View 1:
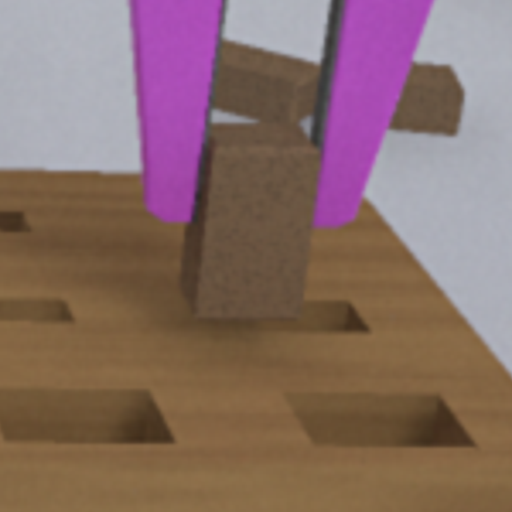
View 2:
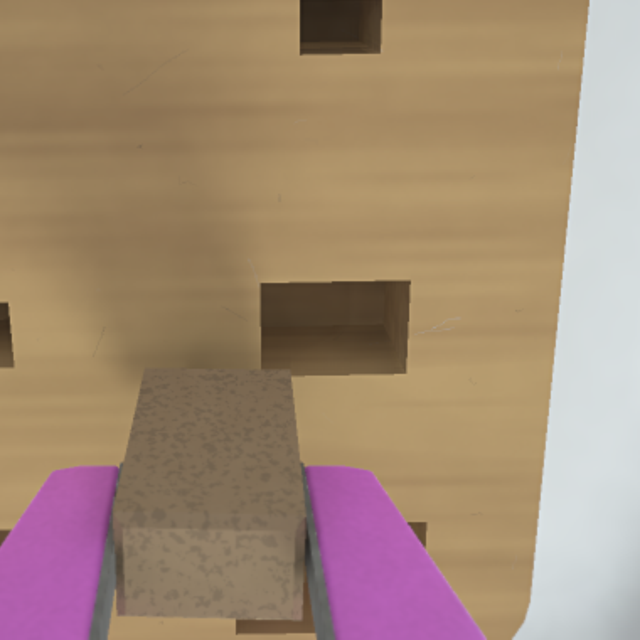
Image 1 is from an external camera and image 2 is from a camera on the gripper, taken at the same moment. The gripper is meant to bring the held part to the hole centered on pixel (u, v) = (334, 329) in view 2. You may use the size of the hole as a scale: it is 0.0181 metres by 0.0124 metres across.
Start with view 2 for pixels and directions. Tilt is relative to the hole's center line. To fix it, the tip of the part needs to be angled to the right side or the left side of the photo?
It needs to be angled to the left side.
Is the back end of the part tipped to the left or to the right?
left
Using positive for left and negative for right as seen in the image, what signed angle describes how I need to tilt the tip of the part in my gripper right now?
2°
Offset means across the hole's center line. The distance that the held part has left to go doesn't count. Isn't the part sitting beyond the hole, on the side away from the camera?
Yes
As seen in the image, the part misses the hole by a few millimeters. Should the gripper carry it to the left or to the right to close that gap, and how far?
To the right, 15.5 mm
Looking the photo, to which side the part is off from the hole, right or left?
Left
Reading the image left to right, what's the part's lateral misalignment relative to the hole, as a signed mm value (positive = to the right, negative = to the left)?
-15.5 mm
